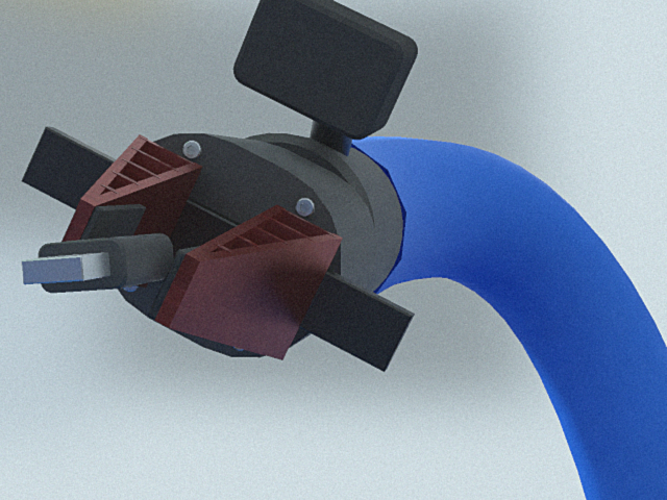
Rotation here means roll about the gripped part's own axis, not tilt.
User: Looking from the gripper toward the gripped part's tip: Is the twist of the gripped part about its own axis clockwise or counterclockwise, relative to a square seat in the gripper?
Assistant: clockwise
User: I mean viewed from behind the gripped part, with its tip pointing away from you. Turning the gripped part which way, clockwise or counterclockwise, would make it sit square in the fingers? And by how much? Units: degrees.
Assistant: 31 deg counterclockwise
